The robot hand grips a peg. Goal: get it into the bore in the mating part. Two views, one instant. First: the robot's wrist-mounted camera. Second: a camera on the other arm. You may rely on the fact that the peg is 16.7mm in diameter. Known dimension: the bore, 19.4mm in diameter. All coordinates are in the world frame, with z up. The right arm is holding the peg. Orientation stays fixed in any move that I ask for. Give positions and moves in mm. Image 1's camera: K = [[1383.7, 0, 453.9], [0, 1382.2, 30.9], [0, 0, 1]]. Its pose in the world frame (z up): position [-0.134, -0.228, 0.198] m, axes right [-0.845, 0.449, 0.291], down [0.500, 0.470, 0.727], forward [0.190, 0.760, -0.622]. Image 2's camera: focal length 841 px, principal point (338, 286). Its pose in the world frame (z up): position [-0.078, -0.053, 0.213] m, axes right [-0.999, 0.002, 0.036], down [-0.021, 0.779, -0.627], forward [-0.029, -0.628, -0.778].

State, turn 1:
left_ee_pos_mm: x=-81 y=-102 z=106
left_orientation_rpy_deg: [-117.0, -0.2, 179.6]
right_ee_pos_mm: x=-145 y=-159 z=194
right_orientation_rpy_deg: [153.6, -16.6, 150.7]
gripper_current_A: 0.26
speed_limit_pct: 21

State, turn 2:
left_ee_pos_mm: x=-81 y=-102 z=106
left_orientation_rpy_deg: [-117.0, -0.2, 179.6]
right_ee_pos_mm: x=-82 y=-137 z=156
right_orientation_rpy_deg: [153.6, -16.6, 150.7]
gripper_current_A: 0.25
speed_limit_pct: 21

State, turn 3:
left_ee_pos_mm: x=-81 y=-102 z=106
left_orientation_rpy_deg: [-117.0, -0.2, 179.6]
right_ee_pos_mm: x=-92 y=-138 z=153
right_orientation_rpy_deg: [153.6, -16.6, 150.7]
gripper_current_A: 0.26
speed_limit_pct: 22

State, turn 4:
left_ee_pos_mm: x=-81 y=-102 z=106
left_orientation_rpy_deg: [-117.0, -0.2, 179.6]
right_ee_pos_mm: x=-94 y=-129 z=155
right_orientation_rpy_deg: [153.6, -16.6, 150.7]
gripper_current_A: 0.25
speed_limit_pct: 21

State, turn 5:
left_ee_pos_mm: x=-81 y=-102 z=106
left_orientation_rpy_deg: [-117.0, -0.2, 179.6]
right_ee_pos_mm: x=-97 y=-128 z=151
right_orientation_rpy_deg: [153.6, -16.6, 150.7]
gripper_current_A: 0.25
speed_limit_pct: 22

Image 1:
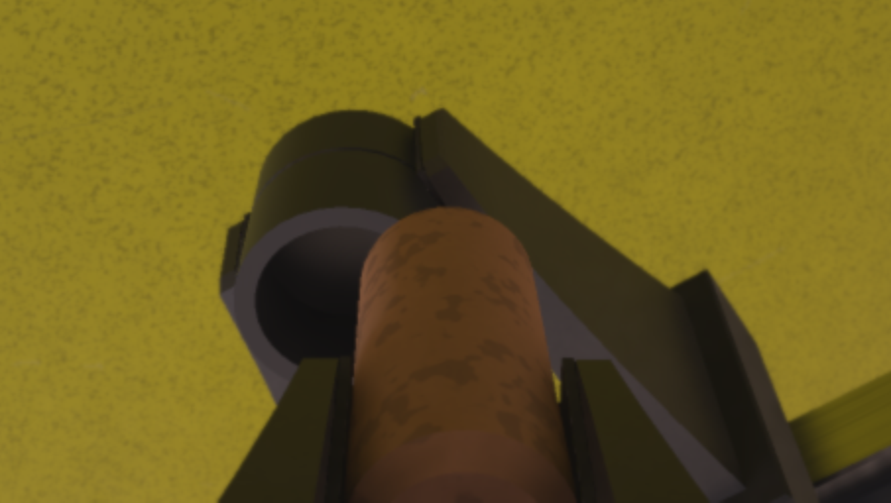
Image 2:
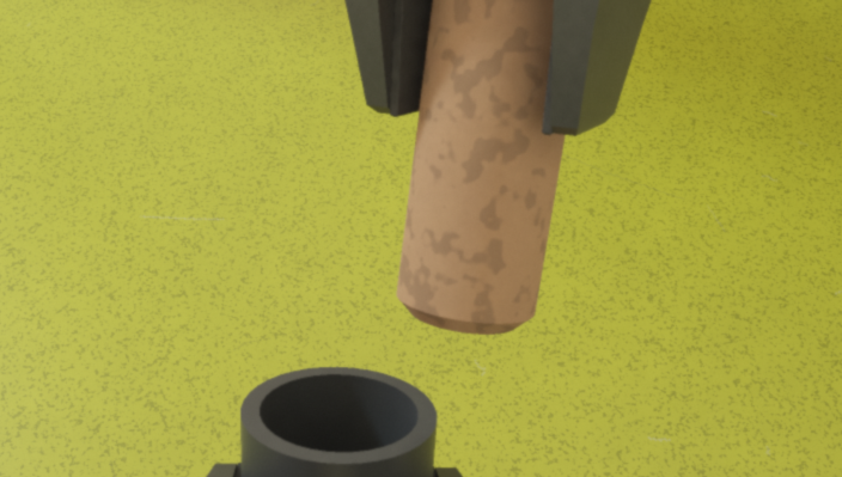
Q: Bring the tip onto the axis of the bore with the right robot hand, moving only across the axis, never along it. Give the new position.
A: x=-82 y=-125 z=153
